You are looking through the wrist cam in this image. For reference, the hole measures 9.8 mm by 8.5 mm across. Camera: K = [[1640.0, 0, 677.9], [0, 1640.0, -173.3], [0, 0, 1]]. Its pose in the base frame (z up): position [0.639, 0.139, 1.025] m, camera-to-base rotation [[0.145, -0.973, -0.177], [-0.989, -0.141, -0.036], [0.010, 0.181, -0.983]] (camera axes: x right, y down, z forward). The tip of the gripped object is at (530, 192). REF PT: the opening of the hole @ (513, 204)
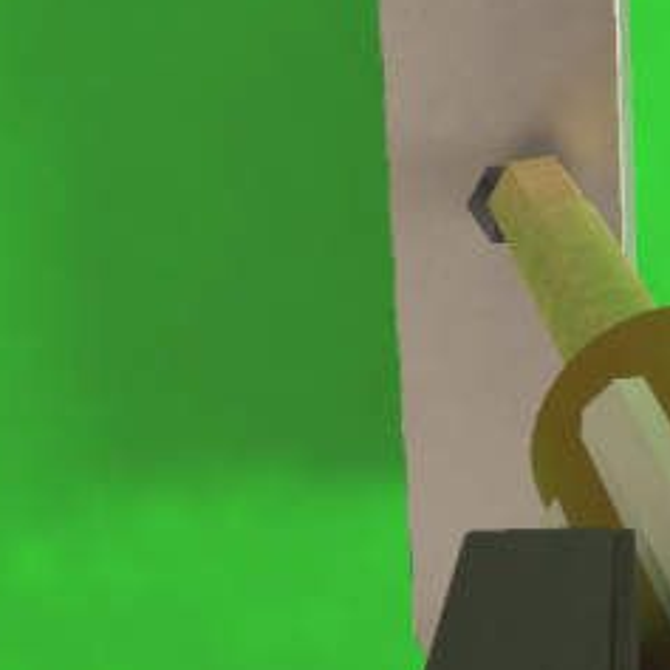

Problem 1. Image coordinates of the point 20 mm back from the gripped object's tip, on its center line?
(588, 295)
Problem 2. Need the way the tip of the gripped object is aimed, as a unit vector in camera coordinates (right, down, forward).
[-0.34, -0.26, 0.91]
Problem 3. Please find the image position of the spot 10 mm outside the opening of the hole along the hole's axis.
(504, 246)
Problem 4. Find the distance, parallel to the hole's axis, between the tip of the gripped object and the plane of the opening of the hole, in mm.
3.6 mm
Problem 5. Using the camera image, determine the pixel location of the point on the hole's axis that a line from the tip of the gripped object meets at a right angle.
(510, 219)
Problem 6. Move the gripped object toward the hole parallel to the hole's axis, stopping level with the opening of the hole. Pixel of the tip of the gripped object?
(533, 178)
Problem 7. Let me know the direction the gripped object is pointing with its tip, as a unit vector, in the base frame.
[0.04, 0.34, -0.94]
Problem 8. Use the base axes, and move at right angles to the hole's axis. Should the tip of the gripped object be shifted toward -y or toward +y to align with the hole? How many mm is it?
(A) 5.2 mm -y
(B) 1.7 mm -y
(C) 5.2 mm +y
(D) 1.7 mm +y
D
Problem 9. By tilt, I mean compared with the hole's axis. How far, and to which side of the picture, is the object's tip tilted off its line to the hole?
20° to the left
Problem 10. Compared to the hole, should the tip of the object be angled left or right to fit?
Right.
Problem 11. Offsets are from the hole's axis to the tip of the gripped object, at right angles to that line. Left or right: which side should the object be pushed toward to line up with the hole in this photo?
left
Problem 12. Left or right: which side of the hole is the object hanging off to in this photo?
right
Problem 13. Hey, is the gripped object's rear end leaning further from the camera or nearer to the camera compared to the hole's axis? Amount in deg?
1° further
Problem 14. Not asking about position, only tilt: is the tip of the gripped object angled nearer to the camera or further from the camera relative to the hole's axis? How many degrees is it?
1° nearer
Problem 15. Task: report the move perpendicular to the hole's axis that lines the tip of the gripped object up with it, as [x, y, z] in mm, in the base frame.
[-3.1, 1.7, 0.0]
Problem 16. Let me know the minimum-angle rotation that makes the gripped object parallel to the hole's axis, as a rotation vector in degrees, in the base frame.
[-20, 2, 0]
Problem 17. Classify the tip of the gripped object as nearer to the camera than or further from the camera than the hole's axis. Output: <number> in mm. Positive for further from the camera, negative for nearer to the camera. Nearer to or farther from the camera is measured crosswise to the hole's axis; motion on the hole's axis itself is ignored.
-3.2
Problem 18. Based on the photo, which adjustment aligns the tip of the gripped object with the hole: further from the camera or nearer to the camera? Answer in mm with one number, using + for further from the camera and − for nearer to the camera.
3.2
